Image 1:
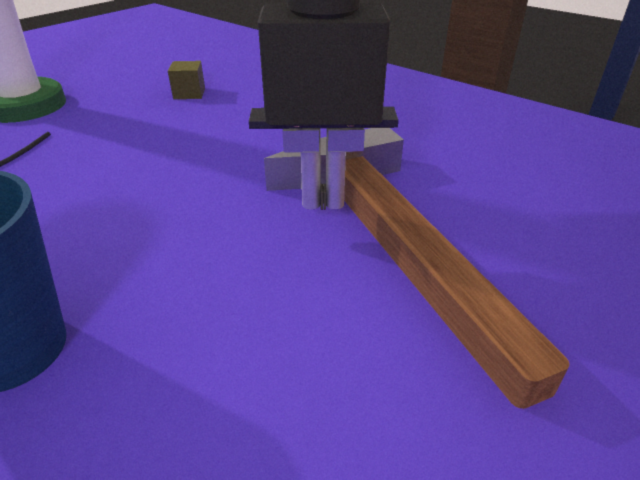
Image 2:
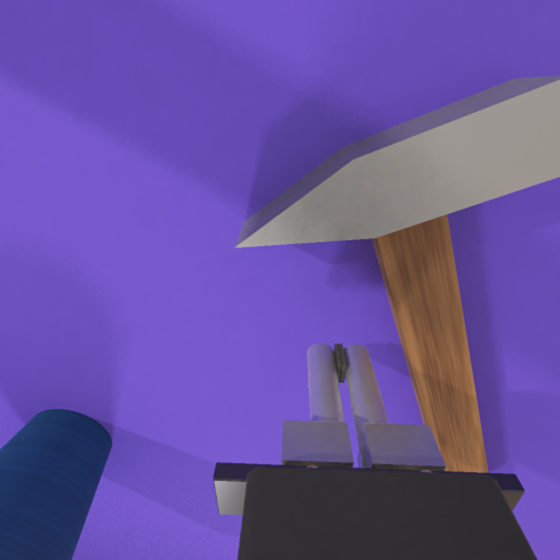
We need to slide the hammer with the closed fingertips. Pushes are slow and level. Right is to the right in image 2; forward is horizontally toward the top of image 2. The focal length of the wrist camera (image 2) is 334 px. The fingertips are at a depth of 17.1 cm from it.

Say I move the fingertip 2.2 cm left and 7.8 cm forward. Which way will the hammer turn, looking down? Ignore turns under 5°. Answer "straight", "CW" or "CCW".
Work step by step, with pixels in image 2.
The push goes from (337, 351) to (299, 200).
In image 2, it goes mostly up.
The center of mass is at (412, 207). Projected to the push's height, it's at (419, 214).
The push's line passes left of the center of mass.
Pushing up, left of the center of mass, turns it clockwise.
Answer: CW
